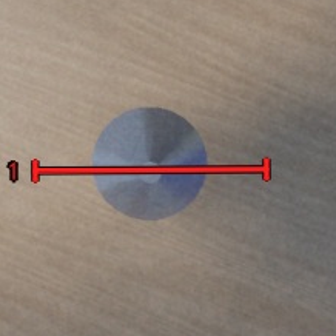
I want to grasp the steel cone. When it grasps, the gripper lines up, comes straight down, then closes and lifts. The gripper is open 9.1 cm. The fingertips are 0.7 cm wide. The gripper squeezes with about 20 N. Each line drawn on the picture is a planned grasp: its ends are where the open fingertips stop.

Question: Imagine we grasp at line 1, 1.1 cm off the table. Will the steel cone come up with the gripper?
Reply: No
